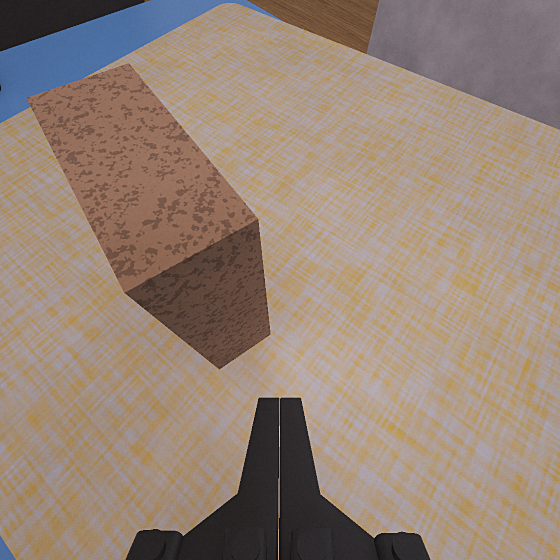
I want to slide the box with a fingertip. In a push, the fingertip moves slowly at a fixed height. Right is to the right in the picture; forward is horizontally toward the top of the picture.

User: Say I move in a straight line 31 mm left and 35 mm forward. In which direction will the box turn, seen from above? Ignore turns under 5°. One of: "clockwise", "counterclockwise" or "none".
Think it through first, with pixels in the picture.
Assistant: The push goes from [279, 417] to [192, 306].
In the picture, it goes mostly up.
The center of mass is at [184, 250]. Projected to the push's height, it's at [192, 265].
The push's line passes left of the center of mass.
Pushing up, left of the center of mass, turns it clockwise.
Answer: clockwise

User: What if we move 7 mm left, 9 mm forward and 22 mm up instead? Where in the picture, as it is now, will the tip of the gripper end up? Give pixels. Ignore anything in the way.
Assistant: [249, 376]

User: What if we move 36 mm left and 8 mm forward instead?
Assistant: [164, 389]

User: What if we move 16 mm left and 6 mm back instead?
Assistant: [222, 441]
